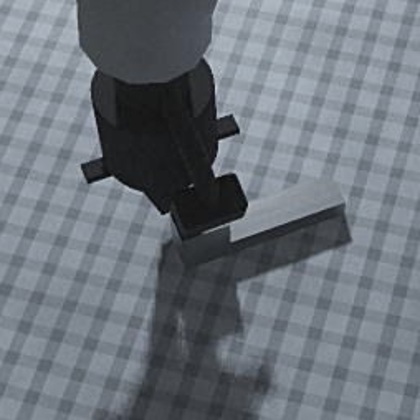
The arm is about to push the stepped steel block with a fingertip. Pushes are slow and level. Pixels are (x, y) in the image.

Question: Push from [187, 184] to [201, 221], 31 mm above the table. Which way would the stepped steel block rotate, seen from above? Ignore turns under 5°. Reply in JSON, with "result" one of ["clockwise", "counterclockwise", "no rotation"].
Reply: {"result": "counterclockwise"}
